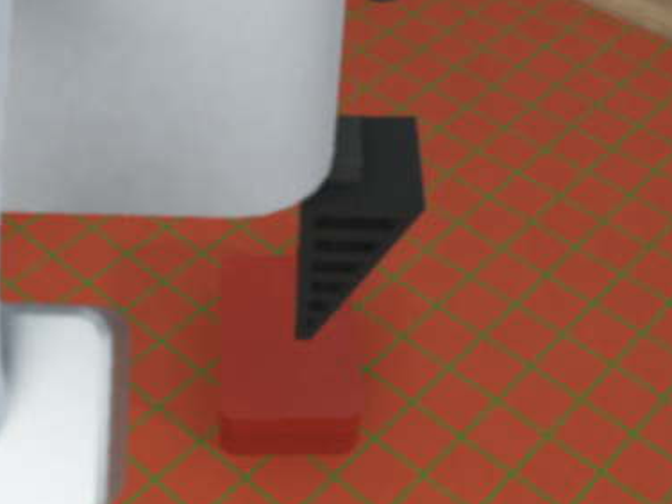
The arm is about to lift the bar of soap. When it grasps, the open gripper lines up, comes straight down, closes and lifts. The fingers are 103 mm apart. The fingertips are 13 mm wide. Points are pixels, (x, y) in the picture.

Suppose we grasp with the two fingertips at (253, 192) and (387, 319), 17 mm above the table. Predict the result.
A finger catches its edge, and pushes it aside.
